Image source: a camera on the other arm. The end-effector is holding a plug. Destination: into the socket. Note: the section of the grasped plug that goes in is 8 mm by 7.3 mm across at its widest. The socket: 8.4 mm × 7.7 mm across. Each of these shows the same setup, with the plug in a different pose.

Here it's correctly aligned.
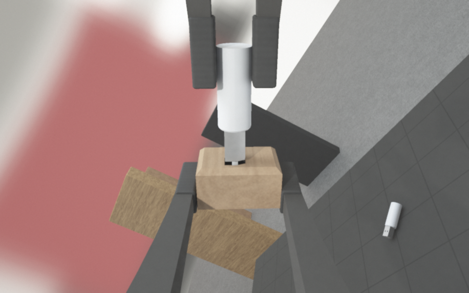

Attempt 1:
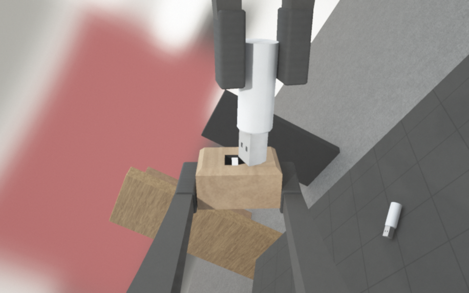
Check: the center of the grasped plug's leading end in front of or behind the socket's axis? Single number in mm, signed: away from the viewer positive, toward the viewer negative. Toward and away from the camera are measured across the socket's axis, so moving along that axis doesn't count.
-7
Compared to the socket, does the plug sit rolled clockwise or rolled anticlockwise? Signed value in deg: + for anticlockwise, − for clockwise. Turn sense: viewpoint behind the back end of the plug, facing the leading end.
+24
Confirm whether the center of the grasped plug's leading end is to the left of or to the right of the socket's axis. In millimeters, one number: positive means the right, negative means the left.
+6
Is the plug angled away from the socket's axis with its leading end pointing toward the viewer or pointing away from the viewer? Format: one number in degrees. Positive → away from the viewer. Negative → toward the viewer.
0
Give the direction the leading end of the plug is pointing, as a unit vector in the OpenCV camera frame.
[-0.03, 0.90, 0.43]
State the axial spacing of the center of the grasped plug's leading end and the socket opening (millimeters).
4

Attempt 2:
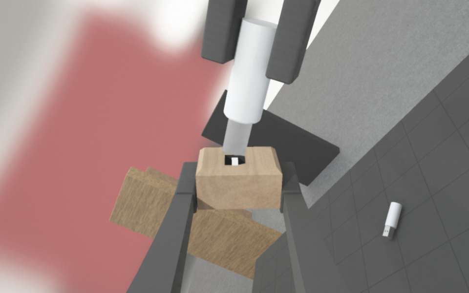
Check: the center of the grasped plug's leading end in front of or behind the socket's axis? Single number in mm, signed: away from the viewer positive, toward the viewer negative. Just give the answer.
-12
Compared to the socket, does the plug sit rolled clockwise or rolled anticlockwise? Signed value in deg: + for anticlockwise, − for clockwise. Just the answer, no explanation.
-8
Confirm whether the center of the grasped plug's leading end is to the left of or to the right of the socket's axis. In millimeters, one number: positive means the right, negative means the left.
0
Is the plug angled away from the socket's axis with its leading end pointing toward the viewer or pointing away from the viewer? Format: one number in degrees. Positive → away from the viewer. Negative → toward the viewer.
+4
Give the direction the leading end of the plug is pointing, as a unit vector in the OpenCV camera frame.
[-0.20, 0.85, 0.48]
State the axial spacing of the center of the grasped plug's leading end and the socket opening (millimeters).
10

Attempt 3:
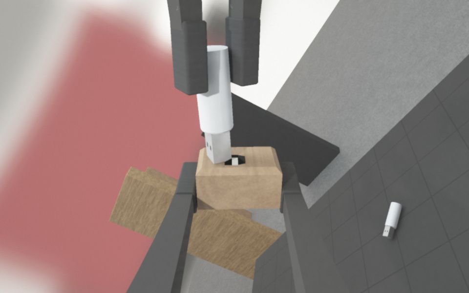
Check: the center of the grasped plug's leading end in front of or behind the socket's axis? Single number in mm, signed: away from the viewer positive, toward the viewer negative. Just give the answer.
+1
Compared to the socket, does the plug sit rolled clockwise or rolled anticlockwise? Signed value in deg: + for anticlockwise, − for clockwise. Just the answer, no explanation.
+22
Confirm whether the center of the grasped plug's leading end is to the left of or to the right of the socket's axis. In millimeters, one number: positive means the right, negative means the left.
-6
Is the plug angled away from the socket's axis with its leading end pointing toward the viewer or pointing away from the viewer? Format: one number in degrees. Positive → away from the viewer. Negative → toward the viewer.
0
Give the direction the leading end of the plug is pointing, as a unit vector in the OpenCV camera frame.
[0.05, 0.90, 0.44]
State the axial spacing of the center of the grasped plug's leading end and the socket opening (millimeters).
0
